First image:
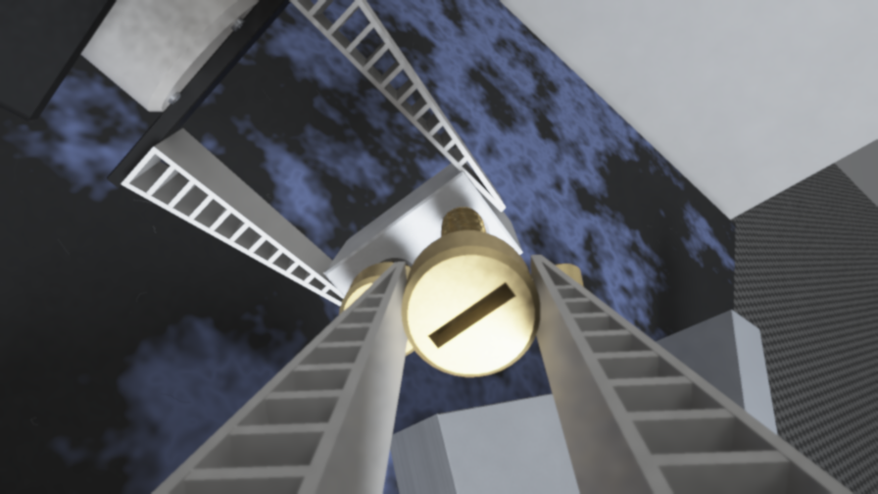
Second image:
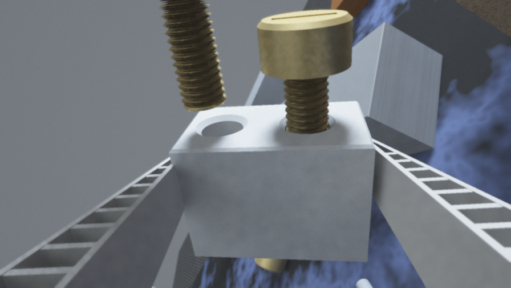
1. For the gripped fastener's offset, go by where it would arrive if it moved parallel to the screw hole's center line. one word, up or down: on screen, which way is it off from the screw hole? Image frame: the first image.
up
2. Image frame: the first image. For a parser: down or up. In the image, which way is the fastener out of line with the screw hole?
up
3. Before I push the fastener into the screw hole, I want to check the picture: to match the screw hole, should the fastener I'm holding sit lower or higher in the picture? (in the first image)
lower
